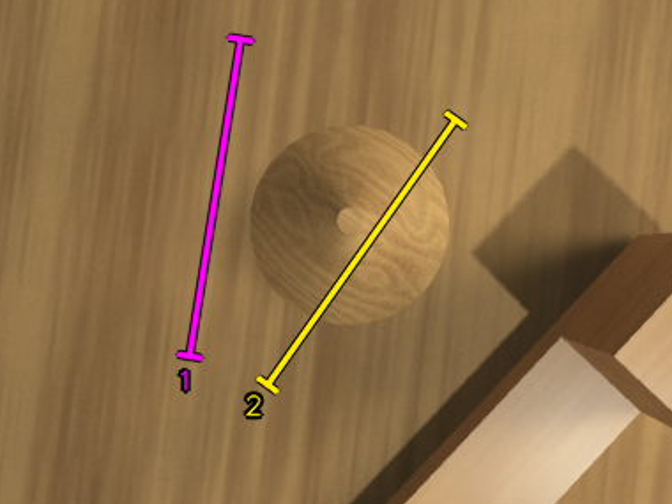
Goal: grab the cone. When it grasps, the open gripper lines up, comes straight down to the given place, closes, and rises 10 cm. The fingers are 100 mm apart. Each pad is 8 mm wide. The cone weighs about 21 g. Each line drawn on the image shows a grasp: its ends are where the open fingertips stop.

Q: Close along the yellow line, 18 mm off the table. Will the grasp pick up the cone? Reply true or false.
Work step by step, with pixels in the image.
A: Open fingertips: (267, 384) and (455, 119)
Way in: clear.
The fingers overlap it by 9 mm from their tips.
They meet a corner or a slope.
That's too steep for friction to hold.
Answer: false
